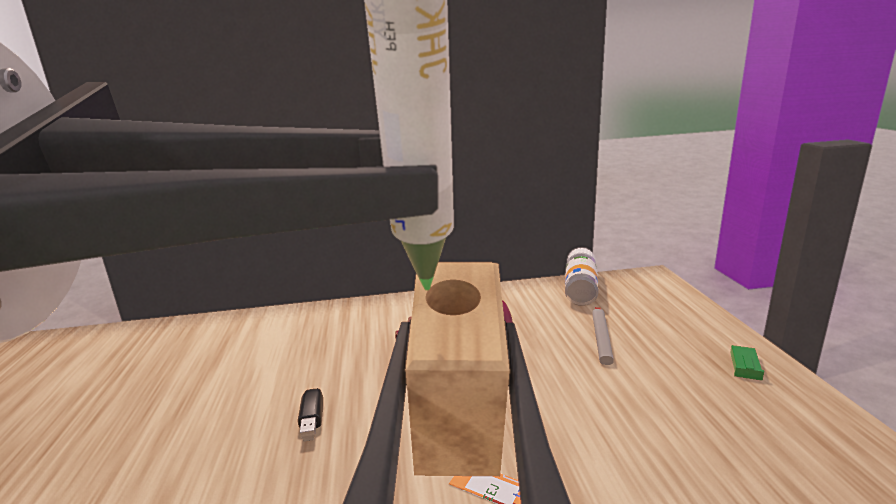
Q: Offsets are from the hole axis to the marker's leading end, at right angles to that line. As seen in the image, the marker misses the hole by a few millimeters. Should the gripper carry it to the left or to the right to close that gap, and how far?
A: To the right, 7.1 mm
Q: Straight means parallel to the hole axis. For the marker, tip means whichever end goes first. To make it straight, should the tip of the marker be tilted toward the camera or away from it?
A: The tip should be tilted 2° toward the camera.
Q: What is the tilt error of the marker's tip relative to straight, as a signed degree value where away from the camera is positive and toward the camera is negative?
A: +2°
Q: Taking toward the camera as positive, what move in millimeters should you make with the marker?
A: -5.4 mm
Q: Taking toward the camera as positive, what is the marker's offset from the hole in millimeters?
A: 5.4 mm
